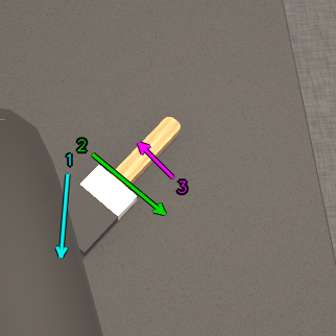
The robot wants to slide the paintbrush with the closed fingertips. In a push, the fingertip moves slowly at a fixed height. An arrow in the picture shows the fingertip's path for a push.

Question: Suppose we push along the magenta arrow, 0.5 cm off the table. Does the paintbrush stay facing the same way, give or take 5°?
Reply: No.
